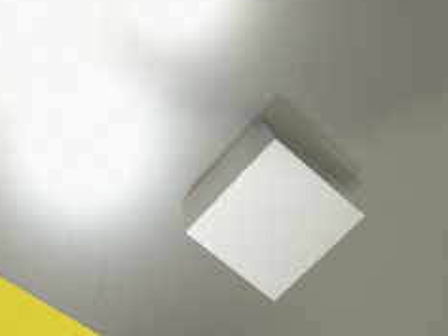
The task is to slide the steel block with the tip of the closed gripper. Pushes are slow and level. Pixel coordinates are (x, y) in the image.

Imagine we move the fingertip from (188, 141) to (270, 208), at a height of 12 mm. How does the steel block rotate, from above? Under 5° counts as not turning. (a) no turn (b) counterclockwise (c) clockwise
a
